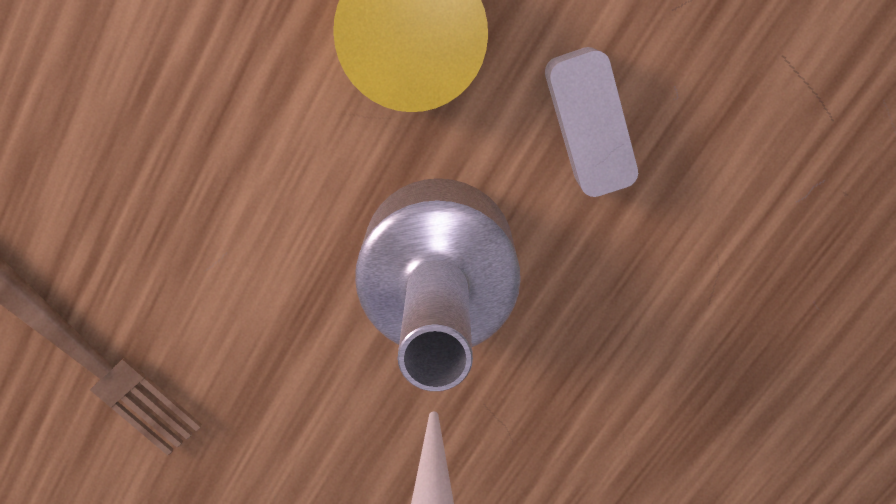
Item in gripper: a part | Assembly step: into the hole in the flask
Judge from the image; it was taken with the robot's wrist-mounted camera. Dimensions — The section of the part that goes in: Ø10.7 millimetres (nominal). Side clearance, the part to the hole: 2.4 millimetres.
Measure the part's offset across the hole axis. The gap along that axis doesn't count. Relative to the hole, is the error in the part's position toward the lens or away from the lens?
Away from the lens
